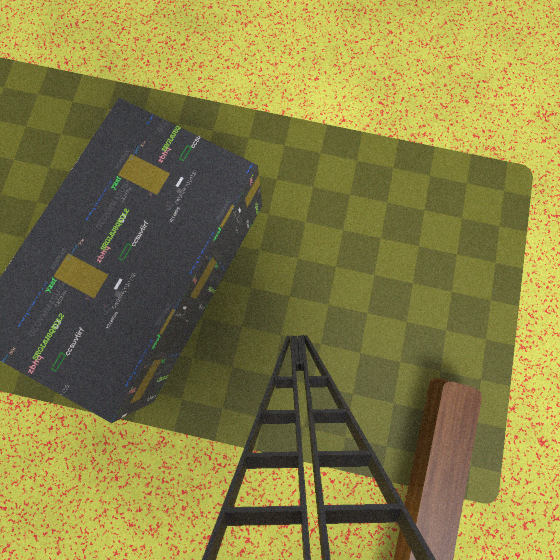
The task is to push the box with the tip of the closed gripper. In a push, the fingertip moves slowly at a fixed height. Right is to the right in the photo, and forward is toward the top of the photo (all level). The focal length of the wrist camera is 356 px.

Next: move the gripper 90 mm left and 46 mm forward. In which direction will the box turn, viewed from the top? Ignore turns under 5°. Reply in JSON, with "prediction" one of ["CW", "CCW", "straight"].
{"prediction": "straight"}

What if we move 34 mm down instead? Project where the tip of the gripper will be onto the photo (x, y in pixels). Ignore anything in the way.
[293, 338]

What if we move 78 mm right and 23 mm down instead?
[433, 338]
